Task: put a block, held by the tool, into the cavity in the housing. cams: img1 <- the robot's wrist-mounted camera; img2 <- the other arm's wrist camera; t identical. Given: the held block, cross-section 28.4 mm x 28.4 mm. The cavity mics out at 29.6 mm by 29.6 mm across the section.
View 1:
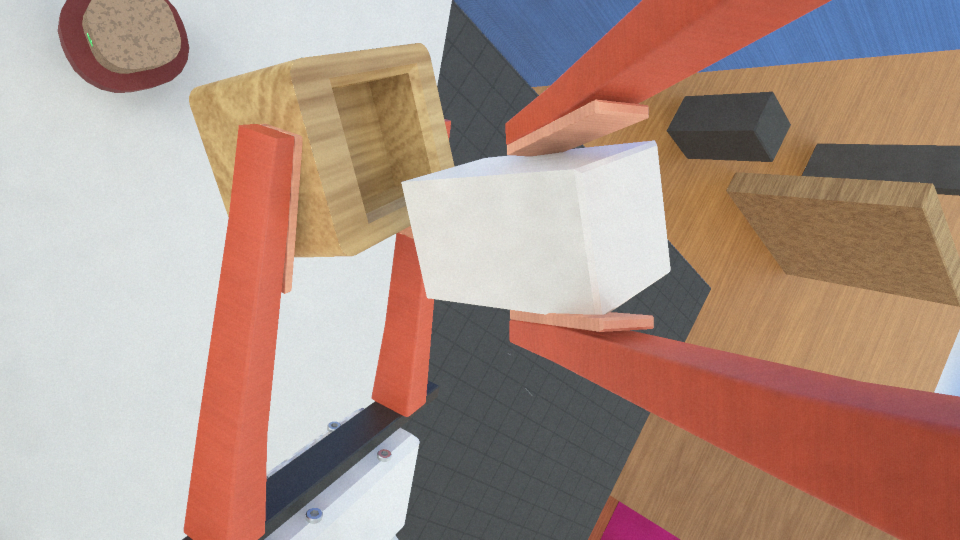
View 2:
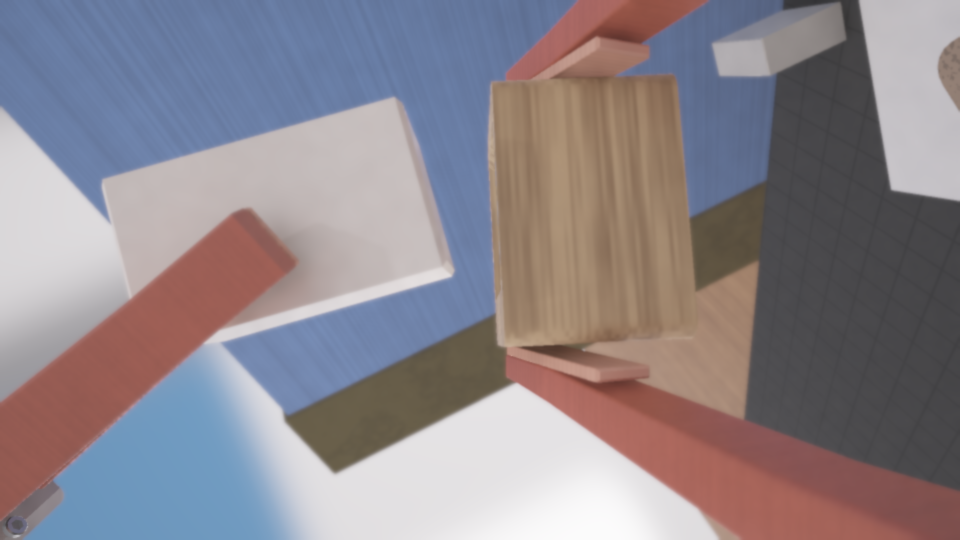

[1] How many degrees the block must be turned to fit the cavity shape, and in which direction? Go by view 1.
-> 3° counterclockwise

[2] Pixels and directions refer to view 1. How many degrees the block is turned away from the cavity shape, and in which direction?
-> 3° clockwise

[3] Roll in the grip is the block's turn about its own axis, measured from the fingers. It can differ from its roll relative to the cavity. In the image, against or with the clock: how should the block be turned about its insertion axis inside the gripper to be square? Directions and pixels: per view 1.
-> with the clock

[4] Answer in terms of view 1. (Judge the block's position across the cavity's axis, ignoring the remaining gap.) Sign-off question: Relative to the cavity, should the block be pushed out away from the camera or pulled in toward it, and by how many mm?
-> In toward the camera, 4.9 mm

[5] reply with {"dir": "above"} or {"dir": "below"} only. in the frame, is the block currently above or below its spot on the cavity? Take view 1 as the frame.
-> {"dir": "below"}

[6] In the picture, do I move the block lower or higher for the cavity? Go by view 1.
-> Move it higher in the picture.

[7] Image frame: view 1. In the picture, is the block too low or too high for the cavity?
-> It's too low in the picture.

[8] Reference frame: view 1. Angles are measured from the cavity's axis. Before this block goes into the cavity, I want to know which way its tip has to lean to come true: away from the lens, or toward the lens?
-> Toward the lens
